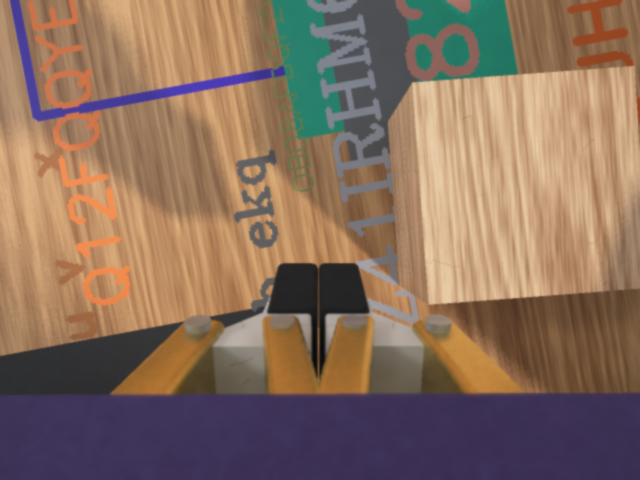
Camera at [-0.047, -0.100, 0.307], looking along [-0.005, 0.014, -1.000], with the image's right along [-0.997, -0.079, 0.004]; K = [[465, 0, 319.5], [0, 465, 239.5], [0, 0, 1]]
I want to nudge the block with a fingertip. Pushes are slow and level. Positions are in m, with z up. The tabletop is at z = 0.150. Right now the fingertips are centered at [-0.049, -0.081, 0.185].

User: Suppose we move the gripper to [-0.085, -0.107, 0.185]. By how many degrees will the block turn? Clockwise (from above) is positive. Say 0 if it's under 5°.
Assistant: 0
